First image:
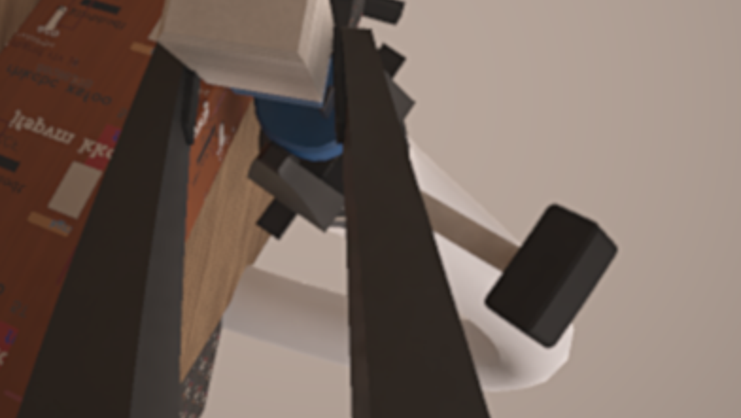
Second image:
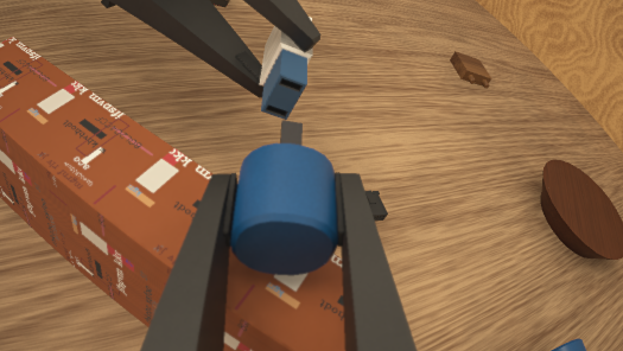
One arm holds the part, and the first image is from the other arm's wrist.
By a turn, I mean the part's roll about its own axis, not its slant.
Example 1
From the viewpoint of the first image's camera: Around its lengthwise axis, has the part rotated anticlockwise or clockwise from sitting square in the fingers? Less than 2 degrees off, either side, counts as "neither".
Anticlockwise

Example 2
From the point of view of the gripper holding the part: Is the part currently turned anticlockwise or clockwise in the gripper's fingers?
Clockwise

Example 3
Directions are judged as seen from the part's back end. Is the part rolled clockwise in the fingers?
Yes
